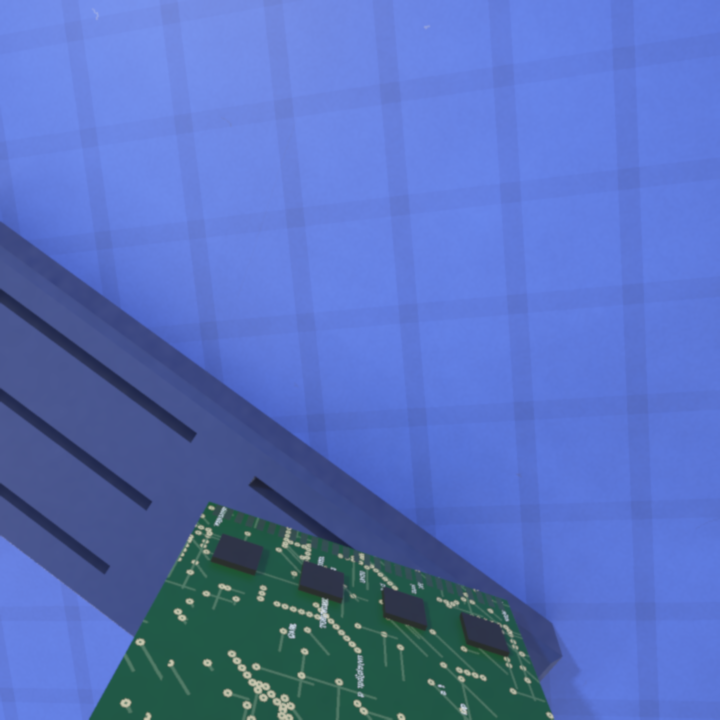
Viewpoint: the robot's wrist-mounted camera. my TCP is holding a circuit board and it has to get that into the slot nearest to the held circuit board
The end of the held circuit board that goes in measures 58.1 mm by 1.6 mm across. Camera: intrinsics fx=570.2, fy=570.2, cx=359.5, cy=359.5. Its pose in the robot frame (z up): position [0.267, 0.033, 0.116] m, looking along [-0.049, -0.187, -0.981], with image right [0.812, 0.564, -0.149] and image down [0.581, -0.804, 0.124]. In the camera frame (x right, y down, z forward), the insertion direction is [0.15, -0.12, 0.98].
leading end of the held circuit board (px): [359, 554]
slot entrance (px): [374, 571]
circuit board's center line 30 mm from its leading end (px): [359, 681]
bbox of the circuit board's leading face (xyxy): [211, 502, 502, 605]
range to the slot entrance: 11.8 cm
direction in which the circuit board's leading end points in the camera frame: [0.00, -0.23, 0.97]
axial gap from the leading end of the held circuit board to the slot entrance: 5.2 mm
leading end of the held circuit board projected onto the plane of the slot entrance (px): [363, 542]
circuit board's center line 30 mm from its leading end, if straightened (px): [326, 659]
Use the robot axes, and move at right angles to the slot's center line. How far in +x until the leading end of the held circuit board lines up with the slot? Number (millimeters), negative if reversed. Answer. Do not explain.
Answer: 4.9
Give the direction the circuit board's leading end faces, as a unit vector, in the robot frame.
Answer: [-0.18, 0.00, -0.98]
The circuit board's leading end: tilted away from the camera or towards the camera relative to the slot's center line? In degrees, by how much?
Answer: towards, 3°
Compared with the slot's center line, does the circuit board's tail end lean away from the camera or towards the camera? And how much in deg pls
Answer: away, 3°
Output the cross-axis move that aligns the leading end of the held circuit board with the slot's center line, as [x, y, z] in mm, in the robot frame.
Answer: [4.9, -3.5, 0.0]
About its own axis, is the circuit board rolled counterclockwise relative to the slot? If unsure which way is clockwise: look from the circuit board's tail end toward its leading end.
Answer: yes
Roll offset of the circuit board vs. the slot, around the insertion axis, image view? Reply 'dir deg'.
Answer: ccw 14
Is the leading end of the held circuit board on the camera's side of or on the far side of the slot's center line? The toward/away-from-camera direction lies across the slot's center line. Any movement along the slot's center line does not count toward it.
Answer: camera's side
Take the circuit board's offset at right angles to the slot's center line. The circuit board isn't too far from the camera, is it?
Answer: No, it isn't.
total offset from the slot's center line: 6.0 mm
